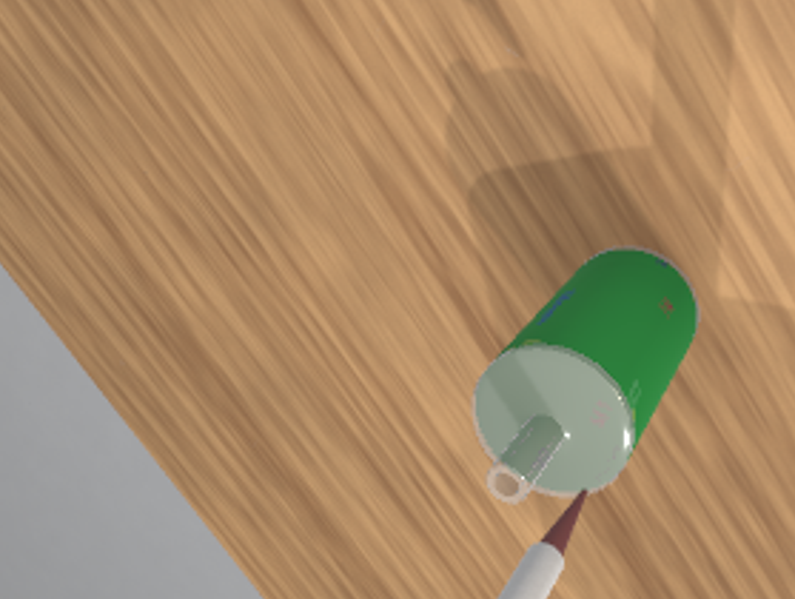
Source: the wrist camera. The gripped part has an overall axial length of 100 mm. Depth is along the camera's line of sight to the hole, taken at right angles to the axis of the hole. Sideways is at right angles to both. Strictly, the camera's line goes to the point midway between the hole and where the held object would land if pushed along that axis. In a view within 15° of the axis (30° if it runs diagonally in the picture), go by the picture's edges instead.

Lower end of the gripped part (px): (585,490)
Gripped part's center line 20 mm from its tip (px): (557,538)
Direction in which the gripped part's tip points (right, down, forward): [0.42, -0.50, 0.76]
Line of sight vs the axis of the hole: 41 degrees
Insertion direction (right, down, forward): [0.42, -0.50, 0.76]
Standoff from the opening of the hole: 2.1 mm
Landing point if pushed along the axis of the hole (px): (587,486)
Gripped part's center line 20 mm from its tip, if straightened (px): (557,538)
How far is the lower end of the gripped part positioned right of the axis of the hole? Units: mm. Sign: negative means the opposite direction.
17.2
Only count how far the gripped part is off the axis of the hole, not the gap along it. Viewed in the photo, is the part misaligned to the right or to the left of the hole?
Right
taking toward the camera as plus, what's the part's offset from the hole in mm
+14.0 mm
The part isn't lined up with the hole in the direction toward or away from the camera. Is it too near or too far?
Too near
